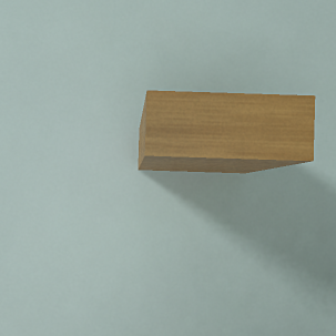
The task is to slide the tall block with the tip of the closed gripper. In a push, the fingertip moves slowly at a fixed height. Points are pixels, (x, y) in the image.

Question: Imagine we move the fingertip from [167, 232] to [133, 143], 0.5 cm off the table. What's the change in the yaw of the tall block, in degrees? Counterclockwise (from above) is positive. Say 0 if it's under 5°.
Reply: -24
